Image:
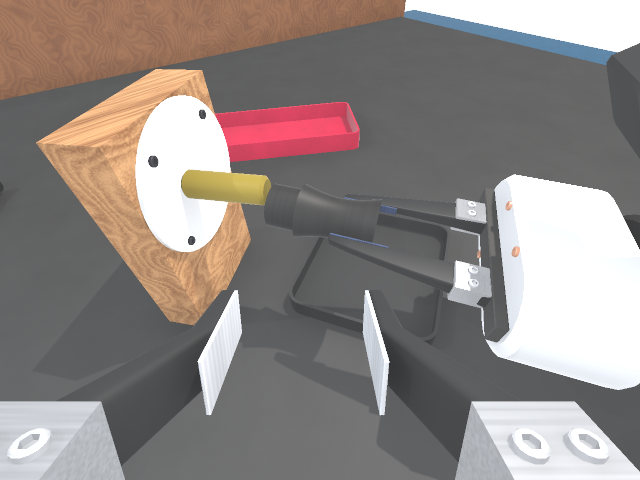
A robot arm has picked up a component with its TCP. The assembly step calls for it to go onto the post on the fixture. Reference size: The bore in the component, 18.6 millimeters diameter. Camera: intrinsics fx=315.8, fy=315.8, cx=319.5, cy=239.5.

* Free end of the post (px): x=267, y=190
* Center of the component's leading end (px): x=272, y=204
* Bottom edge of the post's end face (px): x=266, y=202
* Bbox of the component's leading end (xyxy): [263, 183, 279, 225]
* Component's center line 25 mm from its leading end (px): x=311, y=213
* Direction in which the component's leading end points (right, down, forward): [-0.96, -0.22, 0.16]
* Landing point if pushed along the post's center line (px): x=269, y=204
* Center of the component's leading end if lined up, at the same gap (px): x=269, y=191
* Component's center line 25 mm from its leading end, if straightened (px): x=311, y=208

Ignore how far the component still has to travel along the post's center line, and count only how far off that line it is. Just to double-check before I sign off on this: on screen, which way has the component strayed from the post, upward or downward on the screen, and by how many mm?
Downward, 8.0 mm

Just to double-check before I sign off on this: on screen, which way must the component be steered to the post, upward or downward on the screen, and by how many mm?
Upward, 8.0 mm

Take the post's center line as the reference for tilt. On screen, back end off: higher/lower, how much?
Lower, 6°

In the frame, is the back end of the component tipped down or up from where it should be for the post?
down

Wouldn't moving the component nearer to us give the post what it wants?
Yes

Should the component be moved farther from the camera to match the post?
No
